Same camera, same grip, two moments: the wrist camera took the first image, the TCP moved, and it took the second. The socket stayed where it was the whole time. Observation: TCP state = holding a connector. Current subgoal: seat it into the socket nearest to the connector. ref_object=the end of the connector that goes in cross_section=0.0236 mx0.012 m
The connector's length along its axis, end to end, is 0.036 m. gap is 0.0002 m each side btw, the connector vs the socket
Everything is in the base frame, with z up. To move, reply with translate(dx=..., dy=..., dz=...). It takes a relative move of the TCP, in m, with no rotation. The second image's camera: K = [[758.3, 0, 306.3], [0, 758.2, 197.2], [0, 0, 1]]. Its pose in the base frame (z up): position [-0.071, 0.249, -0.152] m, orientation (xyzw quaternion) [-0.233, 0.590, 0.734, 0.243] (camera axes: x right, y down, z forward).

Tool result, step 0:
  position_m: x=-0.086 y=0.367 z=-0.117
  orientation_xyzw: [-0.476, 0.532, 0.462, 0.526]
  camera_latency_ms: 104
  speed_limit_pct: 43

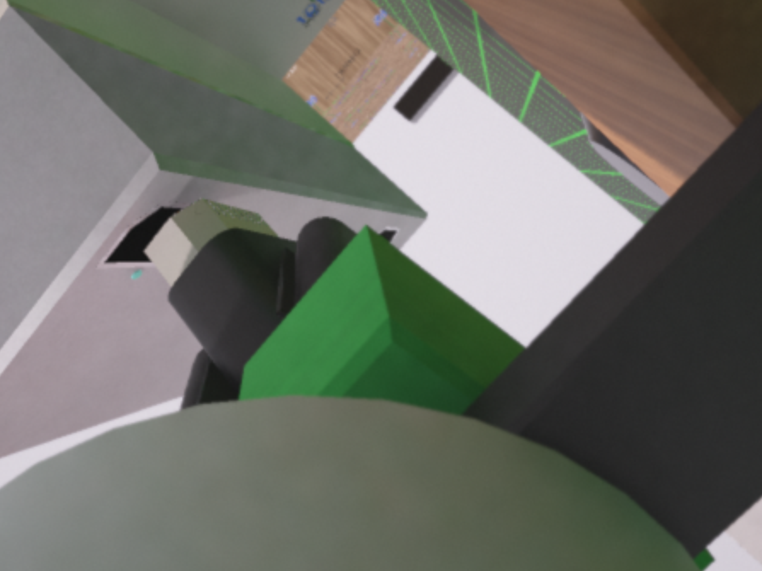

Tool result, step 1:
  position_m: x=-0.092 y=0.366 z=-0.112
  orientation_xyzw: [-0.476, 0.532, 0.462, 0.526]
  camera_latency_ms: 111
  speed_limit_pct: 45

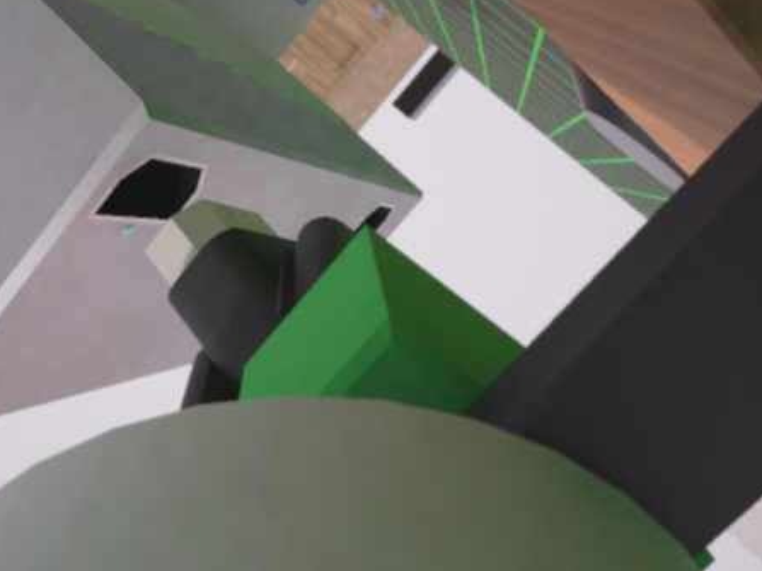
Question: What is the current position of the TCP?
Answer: x=-0.092 y=0.366 z=-0.112
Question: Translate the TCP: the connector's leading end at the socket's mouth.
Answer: translate(dx=0.011, dy=0.001, dz=0.001)
